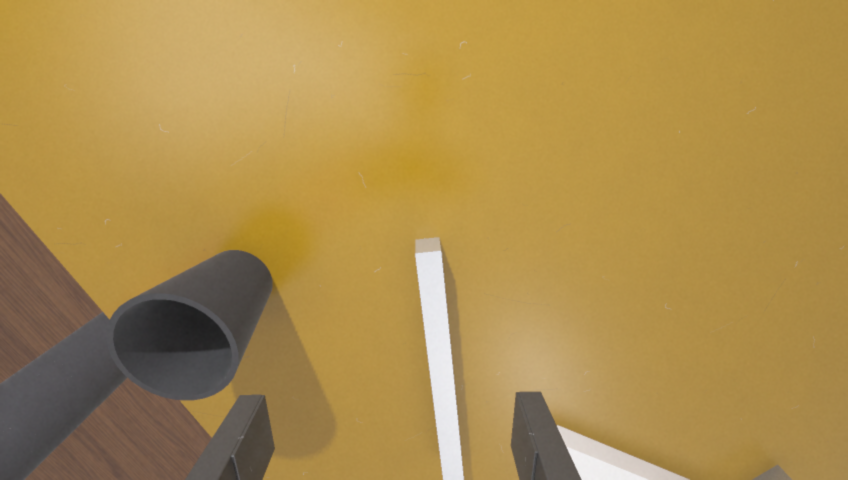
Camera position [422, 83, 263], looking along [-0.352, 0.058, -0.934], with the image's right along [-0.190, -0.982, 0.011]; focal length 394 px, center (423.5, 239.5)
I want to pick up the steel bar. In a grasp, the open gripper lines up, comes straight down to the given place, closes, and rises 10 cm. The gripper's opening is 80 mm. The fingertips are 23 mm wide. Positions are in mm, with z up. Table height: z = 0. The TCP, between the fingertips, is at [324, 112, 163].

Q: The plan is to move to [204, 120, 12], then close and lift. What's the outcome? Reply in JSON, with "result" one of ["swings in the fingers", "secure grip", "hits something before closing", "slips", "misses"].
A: {"result": "secure grip"}

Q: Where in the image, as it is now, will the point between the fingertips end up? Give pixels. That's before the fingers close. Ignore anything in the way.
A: [426, 388]

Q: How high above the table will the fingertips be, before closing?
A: 12 mm
